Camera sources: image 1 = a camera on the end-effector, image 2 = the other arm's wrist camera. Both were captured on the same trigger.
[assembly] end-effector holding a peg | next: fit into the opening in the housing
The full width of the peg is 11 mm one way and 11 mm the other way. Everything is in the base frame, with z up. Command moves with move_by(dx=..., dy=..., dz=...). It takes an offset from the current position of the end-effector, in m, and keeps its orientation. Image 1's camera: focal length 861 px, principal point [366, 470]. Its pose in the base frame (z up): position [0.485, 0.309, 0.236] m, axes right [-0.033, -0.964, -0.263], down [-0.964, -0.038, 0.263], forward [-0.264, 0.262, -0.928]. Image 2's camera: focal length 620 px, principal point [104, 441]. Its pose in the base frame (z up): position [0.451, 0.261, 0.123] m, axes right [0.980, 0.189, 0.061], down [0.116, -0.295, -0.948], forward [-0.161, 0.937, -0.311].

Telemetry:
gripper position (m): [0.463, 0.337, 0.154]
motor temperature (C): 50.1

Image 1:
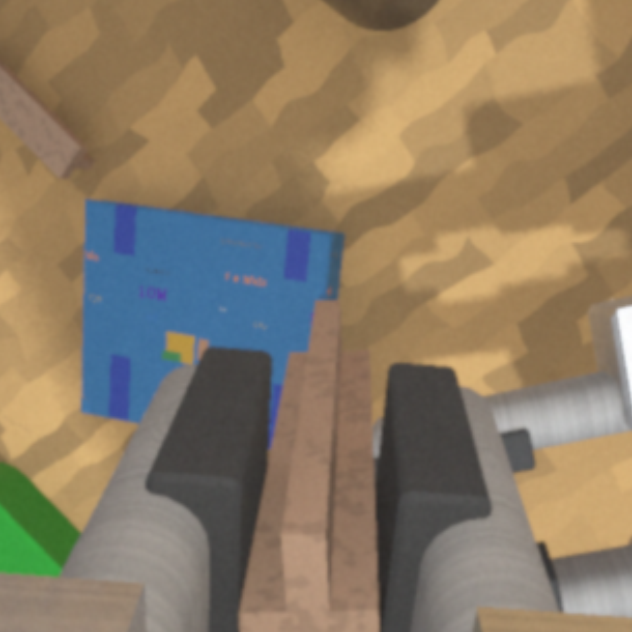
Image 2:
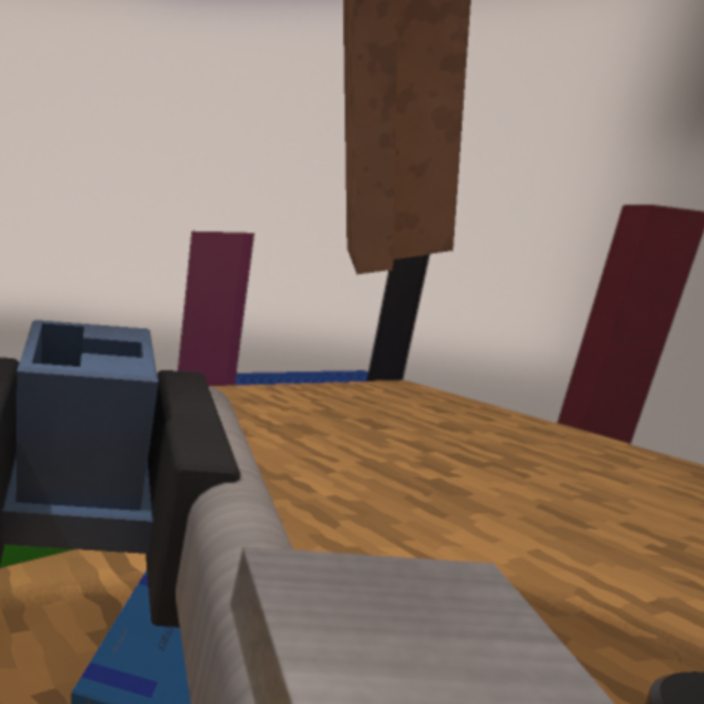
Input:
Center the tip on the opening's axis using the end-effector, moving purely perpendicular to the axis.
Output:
move_by(dx=-0.035, dy=-0.015, dz=-0.001)
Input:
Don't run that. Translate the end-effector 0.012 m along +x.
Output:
move_by(dx=0.012, dy=0.000, dz=0.000)
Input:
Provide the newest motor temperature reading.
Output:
50.1 C
